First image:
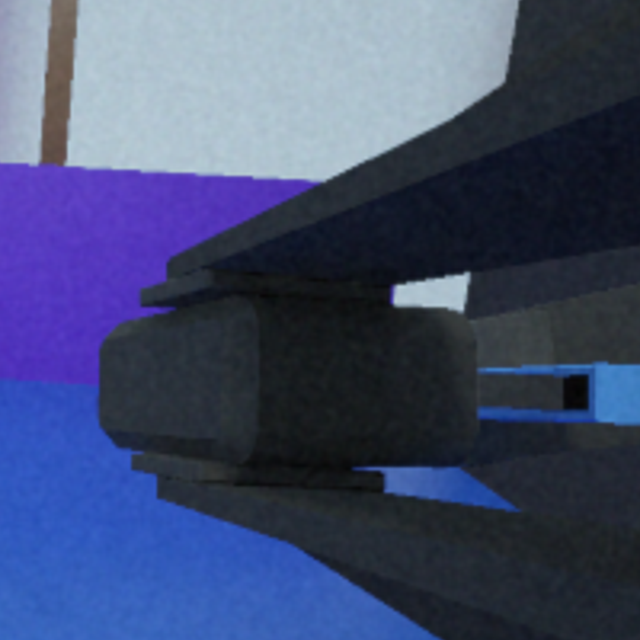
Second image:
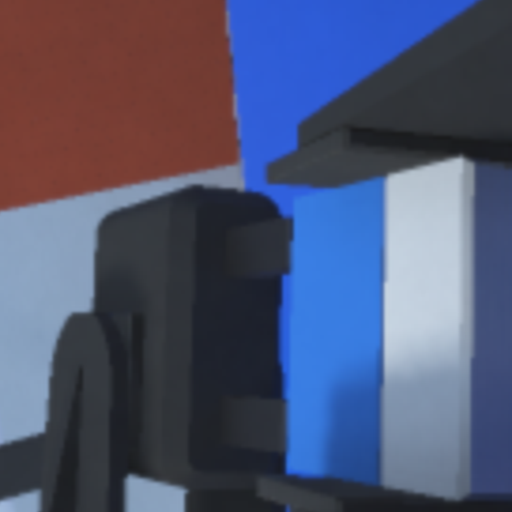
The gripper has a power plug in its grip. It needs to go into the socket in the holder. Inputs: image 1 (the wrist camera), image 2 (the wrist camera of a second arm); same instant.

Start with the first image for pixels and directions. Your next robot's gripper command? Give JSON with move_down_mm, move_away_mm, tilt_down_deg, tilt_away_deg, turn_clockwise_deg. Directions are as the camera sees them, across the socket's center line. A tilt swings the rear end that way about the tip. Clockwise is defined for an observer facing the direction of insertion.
{"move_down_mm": 0.0, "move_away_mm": 0.0, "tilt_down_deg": 0, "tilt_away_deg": 0, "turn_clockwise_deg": 0}
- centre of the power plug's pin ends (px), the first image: [474, 393]
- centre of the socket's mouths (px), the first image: [492, 394]
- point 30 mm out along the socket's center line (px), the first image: [291, 387]
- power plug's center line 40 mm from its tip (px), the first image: [198, 383]
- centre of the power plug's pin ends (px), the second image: [300, 334]
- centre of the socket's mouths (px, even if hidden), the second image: [313, 333]
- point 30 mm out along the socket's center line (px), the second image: [193, 337]
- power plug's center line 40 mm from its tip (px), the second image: [154, 339]
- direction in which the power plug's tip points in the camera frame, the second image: [0.37, -0.06, -0.93]
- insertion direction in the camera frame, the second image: [0.37, -0.06, -0.93]
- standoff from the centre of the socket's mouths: 3 mm
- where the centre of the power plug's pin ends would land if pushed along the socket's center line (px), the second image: [313, 334]
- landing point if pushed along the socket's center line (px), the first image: [493, 394]
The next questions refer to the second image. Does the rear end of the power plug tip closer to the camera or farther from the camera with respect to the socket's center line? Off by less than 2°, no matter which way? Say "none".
none
